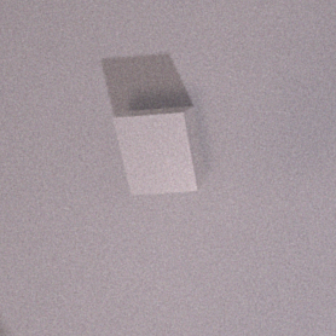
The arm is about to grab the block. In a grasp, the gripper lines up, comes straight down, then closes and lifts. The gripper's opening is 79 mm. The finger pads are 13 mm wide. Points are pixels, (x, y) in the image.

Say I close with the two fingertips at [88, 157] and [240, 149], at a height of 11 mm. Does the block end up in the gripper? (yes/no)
yes
